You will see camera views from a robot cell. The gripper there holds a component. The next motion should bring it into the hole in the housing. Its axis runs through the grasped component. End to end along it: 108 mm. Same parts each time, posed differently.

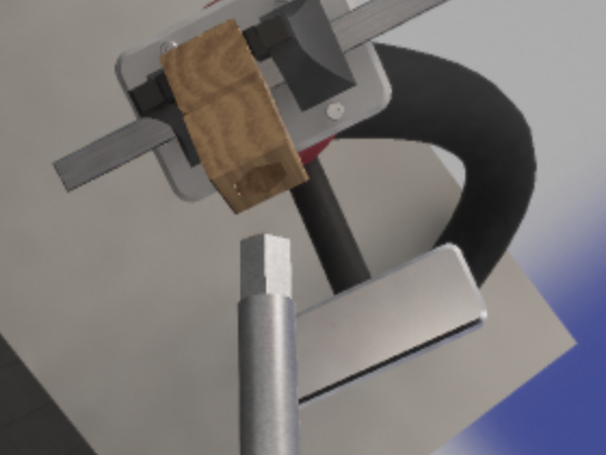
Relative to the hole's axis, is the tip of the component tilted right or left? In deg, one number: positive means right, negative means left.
19
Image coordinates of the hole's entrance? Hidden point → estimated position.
[260, 180]

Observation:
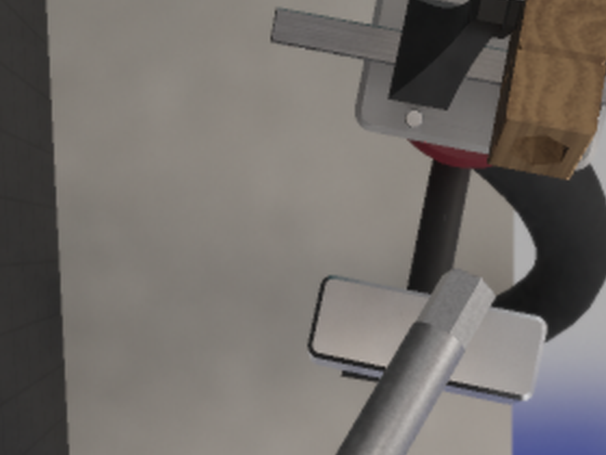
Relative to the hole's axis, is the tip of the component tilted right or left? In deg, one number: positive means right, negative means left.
18
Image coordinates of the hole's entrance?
[538, 150]

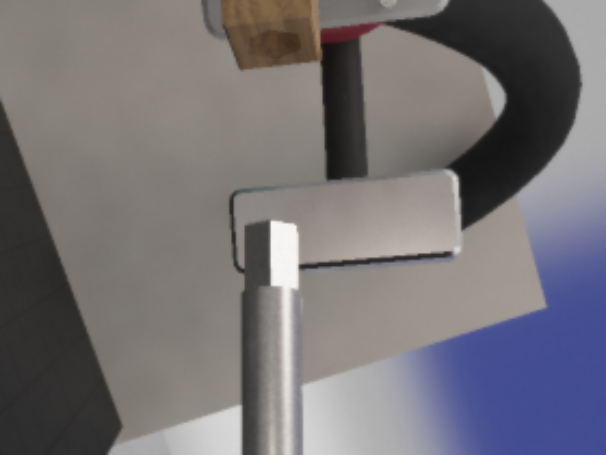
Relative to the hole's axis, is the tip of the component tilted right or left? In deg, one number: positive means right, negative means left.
2
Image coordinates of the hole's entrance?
[273, 44]

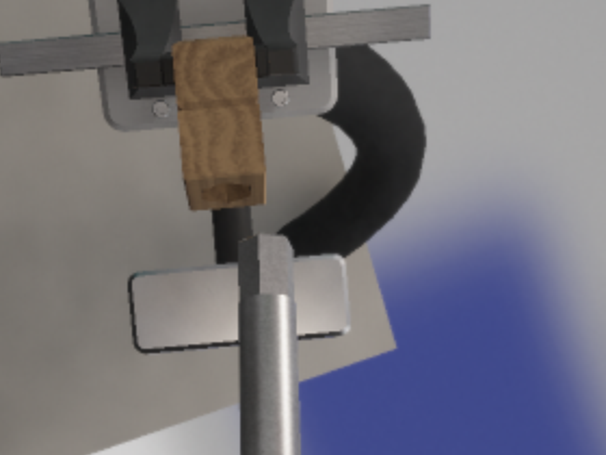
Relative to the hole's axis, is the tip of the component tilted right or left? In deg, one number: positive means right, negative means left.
4
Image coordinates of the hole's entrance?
[226, 193]

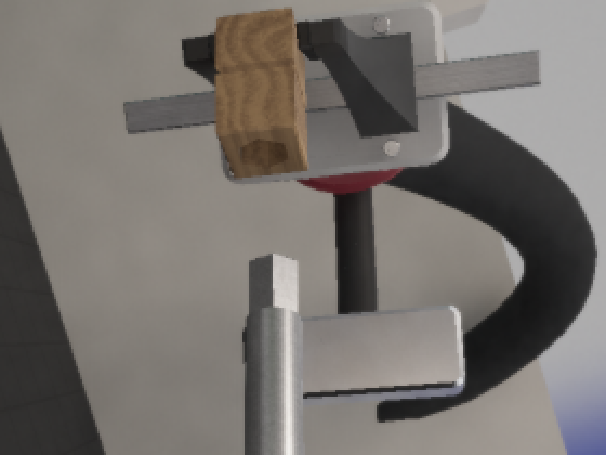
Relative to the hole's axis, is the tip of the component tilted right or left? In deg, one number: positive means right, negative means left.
1
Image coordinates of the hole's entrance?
[263, 154]

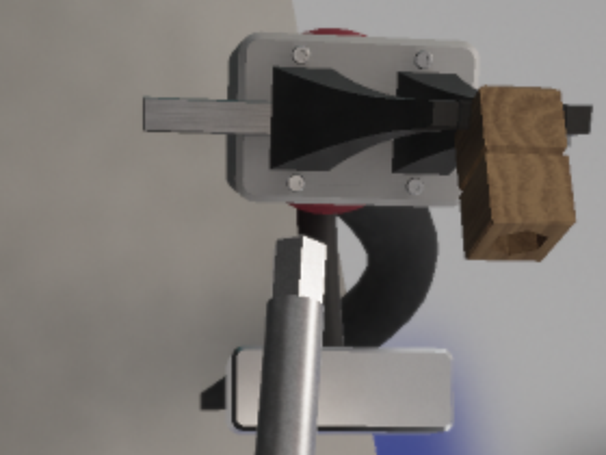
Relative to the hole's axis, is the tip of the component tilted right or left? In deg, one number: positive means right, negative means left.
5
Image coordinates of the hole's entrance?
[518, 243]

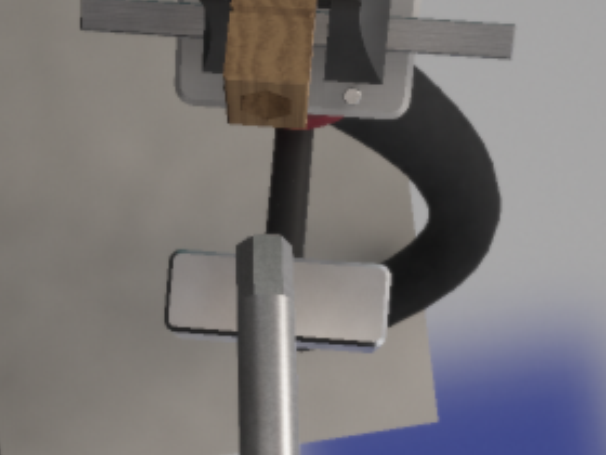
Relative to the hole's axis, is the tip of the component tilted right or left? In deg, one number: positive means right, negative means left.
-6
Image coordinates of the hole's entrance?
[266, 105]
